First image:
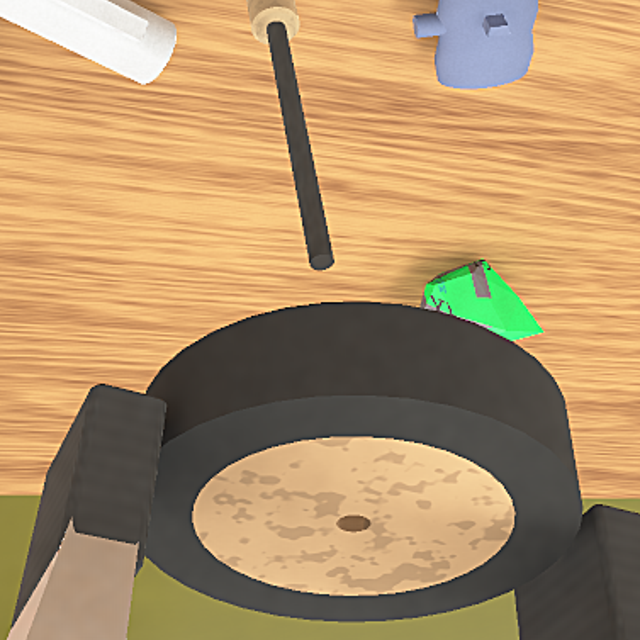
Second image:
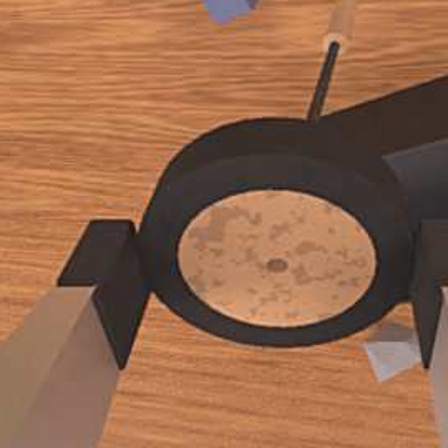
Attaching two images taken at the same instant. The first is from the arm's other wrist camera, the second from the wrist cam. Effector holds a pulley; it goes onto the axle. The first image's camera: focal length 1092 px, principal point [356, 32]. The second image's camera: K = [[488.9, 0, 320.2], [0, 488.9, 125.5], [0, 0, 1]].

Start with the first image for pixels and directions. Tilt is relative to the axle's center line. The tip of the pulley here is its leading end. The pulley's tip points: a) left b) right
b
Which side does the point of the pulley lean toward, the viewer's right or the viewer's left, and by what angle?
The viewer's right, 10°
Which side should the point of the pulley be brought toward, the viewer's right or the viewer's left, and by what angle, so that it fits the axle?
The viewer's left, 10°
